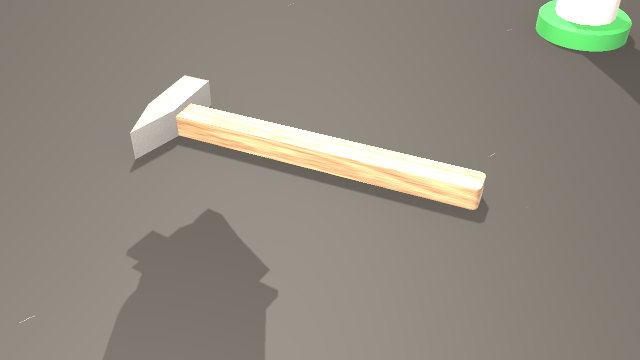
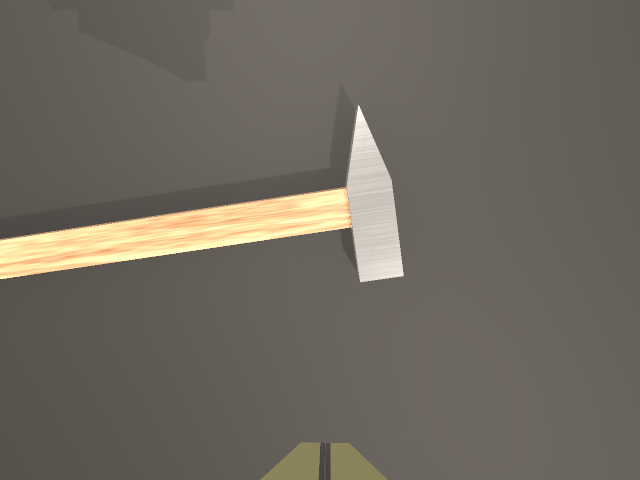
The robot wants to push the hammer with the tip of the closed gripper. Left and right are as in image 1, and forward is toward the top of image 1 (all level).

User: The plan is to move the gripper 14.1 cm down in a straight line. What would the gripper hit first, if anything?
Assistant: Nothing
